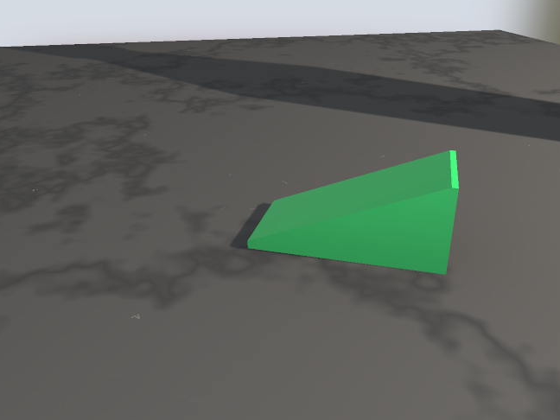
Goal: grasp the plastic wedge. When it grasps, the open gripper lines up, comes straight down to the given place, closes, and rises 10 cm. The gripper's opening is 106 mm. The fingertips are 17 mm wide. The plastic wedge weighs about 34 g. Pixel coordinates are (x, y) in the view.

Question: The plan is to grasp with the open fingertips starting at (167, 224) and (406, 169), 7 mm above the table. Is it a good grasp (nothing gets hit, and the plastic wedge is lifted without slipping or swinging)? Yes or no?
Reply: No
